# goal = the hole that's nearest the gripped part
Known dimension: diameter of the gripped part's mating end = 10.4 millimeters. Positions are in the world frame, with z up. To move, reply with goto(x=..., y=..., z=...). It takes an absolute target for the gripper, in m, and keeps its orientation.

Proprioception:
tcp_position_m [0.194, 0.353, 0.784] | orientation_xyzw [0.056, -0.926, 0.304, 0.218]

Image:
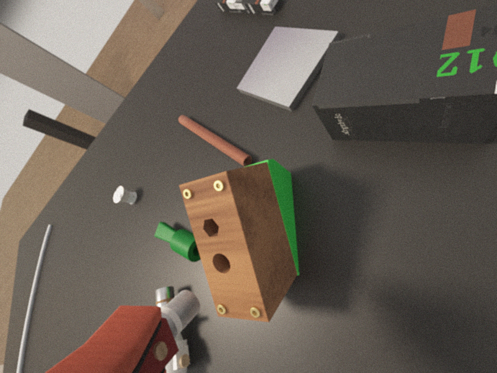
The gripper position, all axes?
[0.194, 0.353, 0.784]

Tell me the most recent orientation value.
[0.056, -0.926, 0.304, 0.218]

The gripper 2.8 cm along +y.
goto(x=0.194, y=0.381, z=0.784)
